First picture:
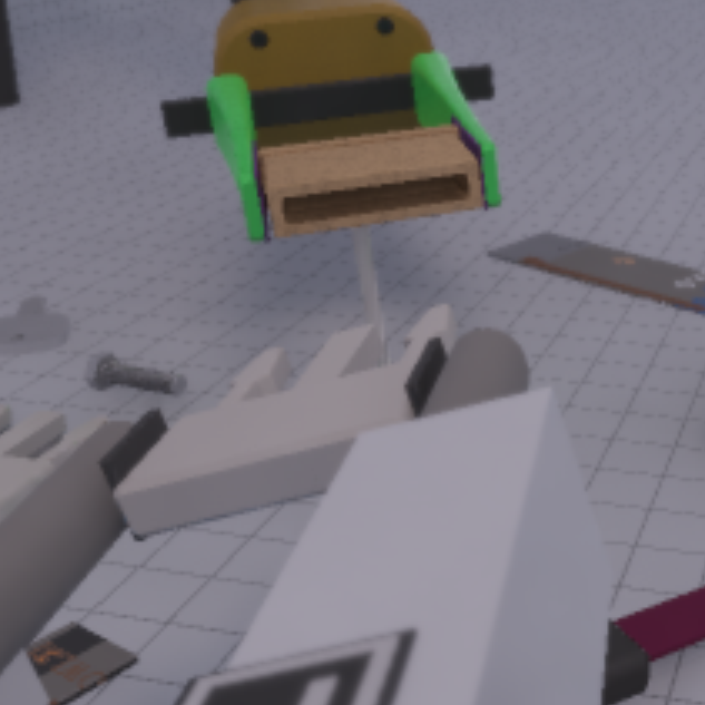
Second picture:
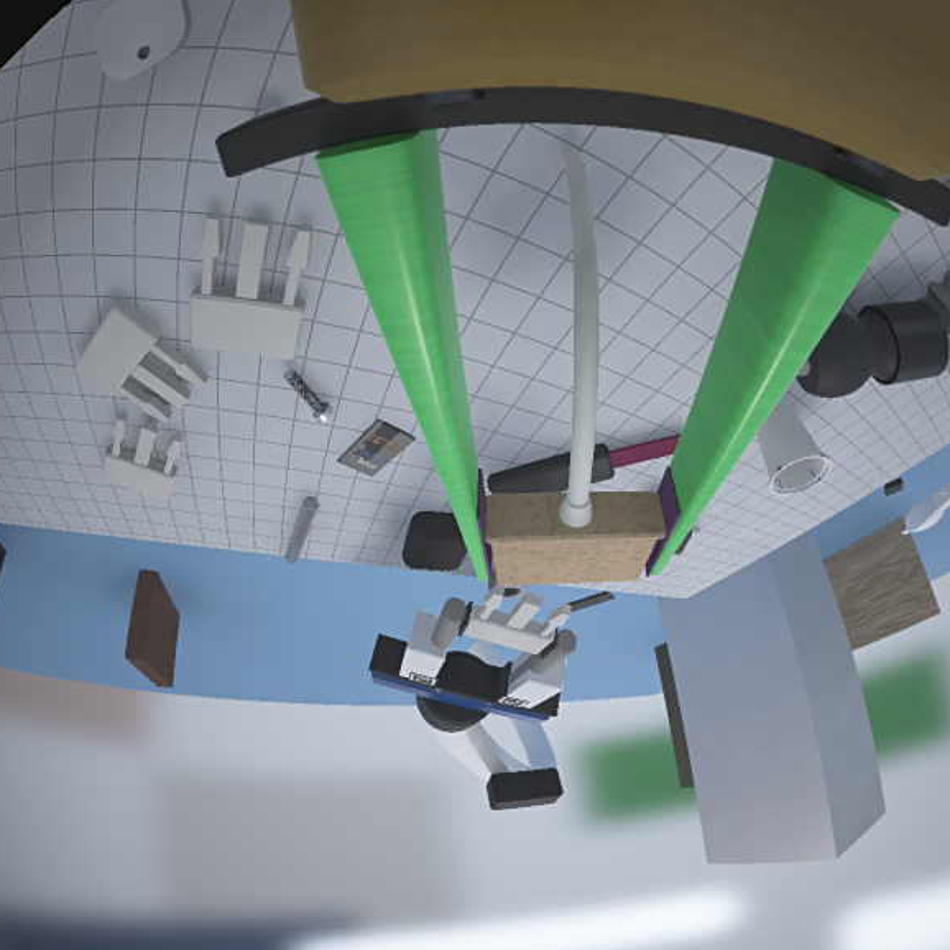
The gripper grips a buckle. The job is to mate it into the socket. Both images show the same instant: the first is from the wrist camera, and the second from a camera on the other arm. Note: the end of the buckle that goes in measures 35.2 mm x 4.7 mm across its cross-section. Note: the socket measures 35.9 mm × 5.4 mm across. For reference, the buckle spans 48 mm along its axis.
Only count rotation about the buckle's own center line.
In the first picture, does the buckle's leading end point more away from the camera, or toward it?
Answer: away
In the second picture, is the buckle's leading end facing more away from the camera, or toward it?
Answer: toward
